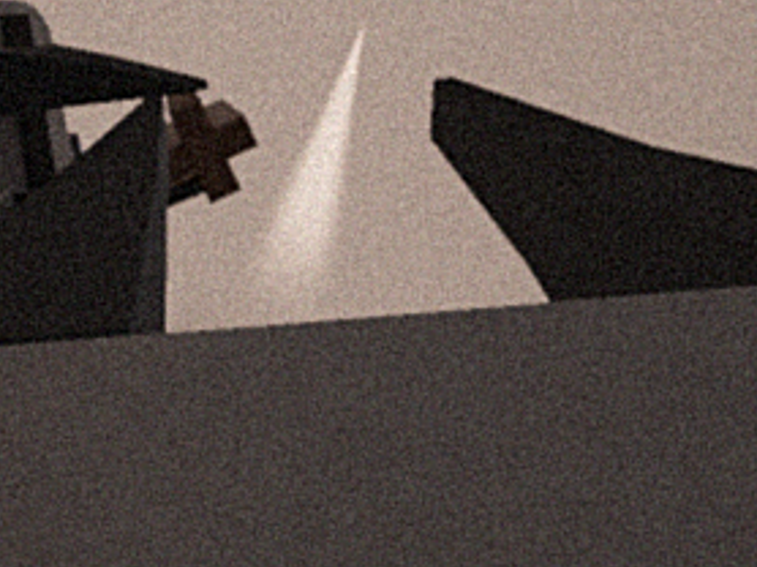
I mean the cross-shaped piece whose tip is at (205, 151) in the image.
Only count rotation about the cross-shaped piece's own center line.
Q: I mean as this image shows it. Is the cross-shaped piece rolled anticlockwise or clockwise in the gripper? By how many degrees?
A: 15.7° anticlockwise
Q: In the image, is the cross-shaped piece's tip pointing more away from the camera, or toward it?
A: toward
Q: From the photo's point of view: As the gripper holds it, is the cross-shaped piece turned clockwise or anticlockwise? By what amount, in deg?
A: 15.7° anticlockwise
